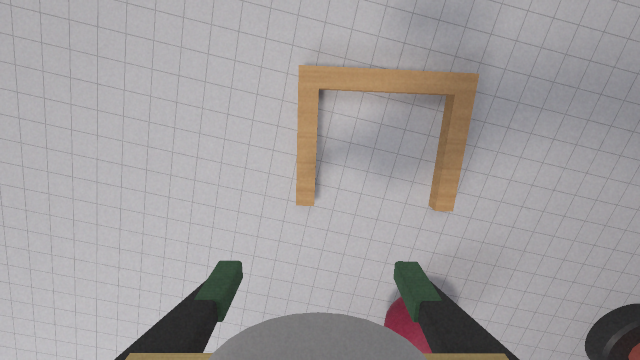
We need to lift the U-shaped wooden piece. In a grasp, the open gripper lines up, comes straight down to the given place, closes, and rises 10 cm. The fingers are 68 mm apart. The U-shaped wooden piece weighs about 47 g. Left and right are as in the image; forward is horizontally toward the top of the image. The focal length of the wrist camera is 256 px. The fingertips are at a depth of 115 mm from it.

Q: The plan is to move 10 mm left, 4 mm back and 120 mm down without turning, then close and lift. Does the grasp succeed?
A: Yes

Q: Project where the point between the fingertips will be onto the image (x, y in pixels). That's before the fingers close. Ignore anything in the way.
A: (307, 194)

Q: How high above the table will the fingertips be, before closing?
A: 6 mm

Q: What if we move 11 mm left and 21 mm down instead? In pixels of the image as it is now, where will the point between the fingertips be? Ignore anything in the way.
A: (297, 246)

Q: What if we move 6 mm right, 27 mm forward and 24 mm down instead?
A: (331, 196)
